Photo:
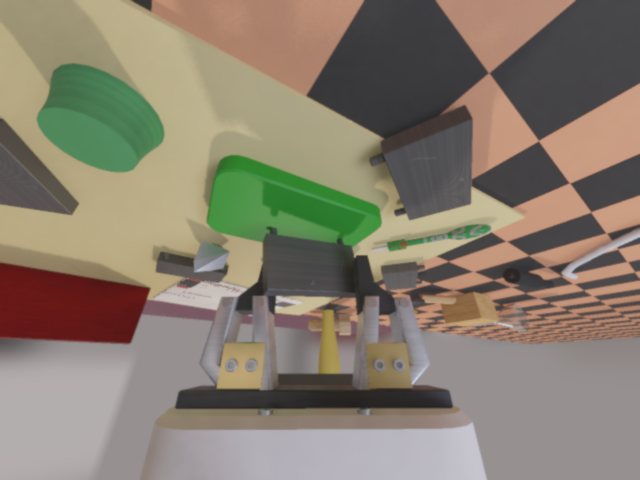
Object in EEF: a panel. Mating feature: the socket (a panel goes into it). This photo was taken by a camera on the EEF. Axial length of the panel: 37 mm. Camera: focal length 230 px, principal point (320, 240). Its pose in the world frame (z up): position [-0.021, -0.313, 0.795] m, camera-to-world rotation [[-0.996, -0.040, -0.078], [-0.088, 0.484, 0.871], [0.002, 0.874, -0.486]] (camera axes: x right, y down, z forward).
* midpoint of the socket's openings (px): (303, 236)
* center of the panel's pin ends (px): (308, 234)
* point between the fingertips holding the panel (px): (316, 259)
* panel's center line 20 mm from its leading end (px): (313, 264)
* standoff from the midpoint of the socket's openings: 3 mm
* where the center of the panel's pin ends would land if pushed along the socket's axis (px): (308, 230)
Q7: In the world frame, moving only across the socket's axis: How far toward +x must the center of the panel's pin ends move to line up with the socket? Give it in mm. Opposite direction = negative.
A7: 3
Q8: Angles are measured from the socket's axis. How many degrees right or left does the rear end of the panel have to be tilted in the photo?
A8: 7.8° left.
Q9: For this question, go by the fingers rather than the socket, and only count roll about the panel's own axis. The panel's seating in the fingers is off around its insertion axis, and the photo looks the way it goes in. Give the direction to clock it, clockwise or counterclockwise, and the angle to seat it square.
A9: counterclockwise, 25.5°
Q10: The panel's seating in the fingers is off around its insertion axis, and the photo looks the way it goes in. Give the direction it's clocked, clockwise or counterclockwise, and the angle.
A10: clockwise, 25.5°
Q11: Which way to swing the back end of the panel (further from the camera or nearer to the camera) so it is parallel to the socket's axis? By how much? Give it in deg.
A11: 4.1 deg further
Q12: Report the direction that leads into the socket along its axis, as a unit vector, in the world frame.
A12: [0.00, 0.00, -1.00]
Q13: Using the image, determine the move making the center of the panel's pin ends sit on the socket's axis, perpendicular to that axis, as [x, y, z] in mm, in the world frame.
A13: [3.2, 7.5, 0.0]
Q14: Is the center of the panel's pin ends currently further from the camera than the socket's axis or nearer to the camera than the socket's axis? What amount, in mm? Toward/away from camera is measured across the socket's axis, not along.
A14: 7 mm nearer
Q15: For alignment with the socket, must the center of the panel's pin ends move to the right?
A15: no
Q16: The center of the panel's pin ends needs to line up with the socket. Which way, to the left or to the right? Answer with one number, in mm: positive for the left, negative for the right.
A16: 3
